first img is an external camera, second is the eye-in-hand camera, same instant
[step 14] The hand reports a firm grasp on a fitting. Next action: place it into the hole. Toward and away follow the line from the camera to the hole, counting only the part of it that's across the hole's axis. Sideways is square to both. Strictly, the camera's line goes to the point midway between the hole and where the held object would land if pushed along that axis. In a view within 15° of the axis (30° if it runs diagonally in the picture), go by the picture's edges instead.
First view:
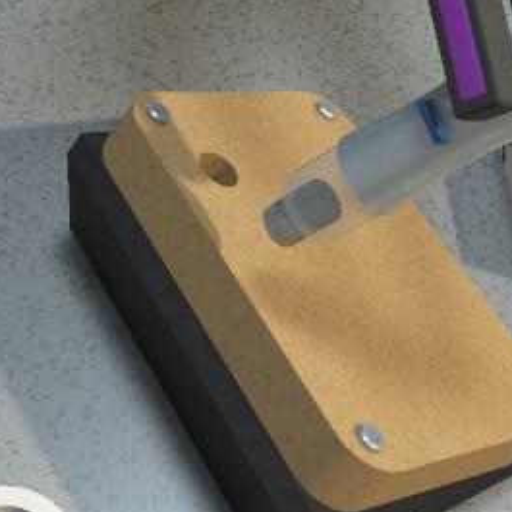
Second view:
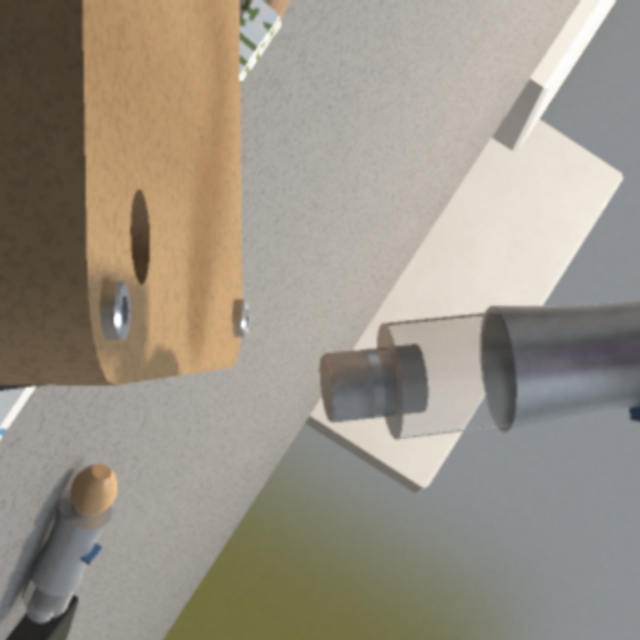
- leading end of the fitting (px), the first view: [278, 227]
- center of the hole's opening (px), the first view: [218, 169]
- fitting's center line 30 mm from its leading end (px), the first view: [443, 130]
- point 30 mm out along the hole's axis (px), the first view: [321, 38]
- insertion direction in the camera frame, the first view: [-0.46, 0.70, 0.54]
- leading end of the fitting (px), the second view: [326, 388]
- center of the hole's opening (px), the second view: [140, 237]
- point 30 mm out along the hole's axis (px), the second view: [516, 238]
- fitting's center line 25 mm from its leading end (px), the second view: [574, 360]
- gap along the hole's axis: 13 mm
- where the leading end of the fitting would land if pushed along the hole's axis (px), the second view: [190, 388]
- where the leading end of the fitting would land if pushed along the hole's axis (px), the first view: [231, 281]

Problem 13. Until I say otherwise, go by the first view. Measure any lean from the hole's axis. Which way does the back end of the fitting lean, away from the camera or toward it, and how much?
Toward the camera, 2.0 degrees.

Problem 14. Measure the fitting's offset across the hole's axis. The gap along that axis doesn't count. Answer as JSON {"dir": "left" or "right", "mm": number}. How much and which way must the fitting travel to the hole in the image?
{"dir": "left", "mm": 13}

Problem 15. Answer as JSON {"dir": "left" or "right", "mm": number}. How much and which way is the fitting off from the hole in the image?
{"dir": "right", "mm": 13}

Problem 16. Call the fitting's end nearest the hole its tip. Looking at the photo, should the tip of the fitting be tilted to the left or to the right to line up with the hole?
To the right.

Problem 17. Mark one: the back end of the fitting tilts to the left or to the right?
right

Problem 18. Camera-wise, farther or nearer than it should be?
Nearer

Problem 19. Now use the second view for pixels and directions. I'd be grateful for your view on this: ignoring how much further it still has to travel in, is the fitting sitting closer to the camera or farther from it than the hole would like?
farther

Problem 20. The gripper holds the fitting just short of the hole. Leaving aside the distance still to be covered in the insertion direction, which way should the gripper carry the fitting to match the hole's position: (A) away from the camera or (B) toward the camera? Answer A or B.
B
